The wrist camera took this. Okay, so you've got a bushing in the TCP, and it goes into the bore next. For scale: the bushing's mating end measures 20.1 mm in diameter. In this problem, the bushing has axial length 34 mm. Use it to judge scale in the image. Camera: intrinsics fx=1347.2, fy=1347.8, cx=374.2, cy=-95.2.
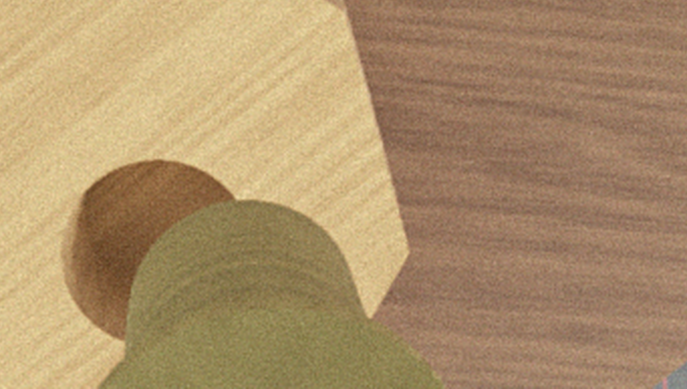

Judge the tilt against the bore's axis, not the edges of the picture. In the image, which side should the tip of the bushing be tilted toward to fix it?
Right

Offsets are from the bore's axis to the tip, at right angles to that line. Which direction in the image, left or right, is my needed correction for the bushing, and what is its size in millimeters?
Left, 9.6 mm

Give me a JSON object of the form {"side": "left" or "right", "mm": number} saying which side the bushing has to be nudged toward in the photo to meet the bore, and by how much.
{"side": "left", "mm": 9.6}

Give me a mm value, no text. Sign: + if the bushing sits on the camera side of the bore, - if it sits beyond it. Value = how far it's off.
9.0

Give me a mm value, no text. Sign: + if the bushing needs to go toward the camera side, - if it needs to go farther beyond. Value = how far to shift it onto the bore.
-9.0
